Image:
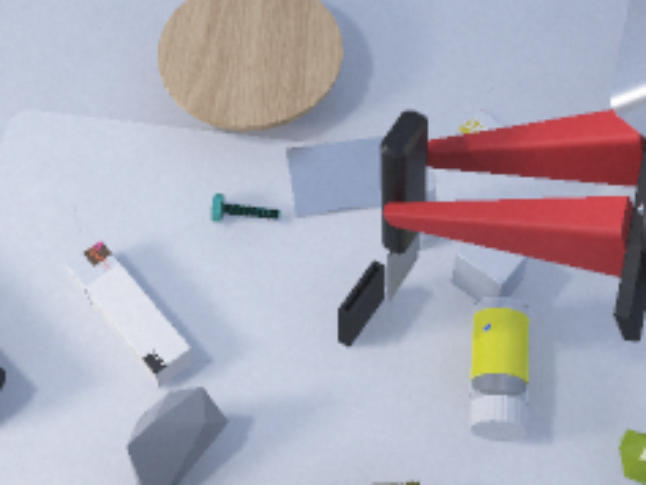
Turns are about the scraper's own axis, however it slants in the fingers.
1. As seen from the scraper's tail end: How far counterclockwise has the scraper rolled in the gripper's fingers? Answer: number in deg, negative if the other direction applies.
-15.7
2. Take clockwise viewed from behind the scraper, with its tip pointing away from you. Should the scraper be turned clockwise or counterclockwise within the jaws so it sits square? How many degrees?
Counterclockwise, 15.7 degrees
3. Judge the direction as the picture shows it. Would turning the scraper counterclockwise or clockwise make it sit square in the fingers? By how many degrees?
Counterclockwise, 15.7 degrees
